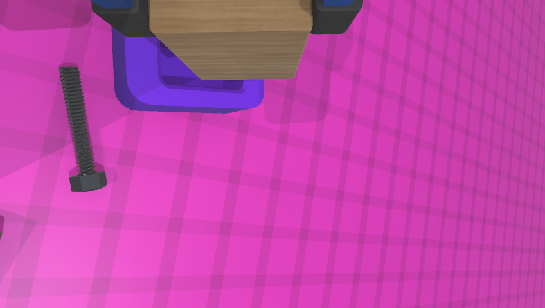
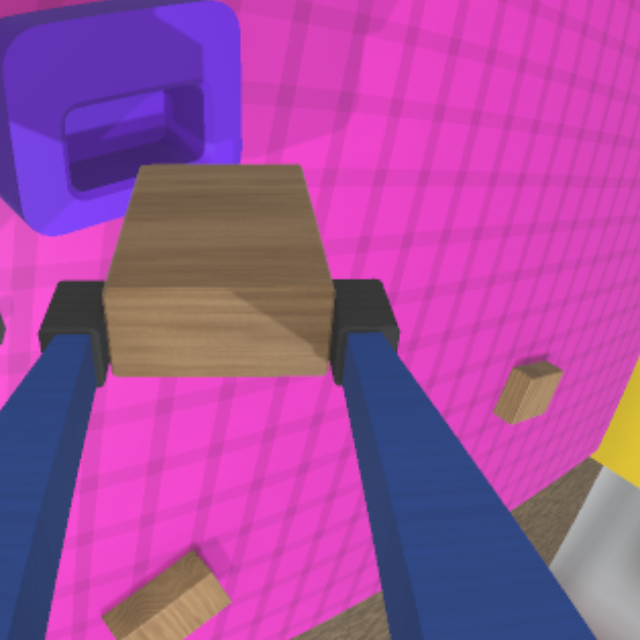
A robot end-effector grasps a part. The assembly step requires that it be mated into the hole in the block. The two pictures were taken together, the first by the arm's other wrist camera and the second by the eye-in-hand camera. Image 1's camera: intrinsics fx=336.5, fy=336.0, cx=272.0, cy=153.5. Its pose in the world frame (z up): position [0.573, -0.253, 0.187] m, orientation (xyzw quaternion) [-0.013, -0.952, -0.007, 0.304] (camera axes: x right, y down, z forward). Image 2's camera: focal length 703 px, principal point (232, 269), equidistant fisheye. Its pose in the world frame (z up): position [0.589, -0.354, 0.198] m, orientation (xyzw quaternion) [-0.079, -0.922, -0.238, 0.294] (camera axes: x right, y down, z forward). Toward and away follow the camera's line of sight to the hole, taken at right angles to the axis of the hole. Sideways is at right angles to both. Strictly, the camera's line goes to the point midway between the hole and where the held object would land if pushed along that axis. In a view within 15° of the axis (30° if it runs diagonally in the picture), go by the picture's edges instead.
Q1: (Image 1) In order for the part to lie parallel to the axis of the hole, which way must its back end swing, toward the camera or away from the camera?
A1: away

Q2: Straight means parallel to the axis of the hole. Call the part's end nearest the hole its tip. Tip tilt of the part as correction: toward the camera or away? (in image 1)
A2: As correction, the tip should be tilted 32° toward the camera.

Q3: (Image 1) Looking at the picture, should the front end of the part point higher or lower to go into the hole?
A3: higher

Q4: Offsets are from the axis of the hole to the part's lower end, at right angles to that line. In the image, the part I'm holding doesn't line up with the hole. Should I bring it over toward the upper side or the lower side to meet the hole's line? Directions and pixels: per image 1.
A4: upper

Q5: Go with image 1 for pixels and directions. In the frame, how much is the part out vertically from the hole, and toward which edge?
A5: 4.9 mm, toward the bottom edge
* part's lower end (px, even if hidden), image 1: (246, 56)
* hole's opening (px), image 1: (206, 62)
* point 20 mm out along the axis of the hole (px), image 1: (225, 52)
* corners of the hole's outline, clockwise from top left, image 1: (160, 30), (243, 44), (245, 90), (163, 83)
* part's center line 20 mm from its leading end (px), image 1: (242, 40)
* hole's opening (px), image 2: (142, 137)
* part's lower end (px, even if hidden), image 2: (221, 198)
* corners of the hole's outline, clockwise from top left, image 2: (66, 113), (206, 83), (209, 160), (75, 197)
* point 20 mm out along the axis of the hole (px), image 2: (181, 157)
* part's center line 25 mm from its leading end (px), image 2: (220, 248)
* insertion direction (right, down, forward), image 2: [-0.58, -0.39, 0.71]
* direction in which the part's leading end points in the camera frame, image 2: [-0.01, -0.49, 0.87]
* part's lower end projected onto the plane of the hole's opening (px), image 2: (144, 156)
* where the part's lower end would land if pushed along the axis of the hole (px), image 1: (207, 74)
